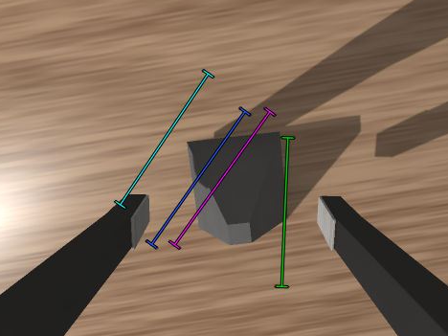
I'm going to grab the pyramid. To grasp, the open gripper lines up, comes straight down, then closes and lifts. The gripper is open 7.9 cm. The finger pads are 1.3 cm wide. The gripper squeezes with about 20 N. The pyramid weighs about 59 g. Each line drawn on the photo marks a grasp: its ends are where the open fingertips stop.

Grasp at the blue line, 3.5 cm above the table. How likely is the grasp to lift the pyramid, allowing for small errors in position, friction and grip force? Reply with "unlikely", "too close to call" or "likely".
unlikely
